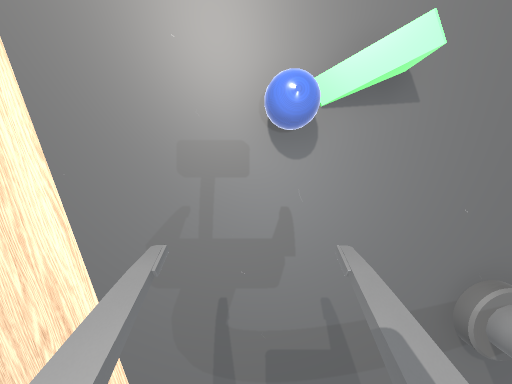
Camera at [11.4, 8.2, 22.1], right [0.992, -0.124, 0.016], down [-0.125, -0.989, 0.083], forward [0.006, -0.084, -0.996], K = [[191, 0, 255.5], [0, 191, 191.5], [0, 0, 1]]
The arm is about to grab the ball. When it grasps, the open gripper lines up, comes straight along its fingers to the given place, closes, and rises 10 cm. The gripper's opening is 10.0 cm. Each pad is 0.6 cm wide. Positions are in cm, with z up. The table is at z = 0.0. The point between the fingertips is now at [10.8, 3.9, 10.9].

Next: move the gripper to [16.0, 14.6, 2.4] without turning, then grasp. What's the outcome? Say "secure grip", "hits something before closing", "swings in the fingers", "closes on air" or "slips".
secure grip

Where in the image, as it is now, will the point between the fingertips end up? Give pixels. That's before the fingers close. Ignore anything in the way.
[291, 106]

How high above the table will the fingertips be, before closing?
2.4 cm

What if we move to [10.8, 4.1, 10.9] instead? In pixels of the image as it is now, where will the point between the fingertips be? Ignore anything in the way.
[252, 244]

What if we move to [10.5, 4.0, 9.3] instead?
[248, 238]

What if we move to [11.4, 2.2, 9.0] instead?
[264, 260]
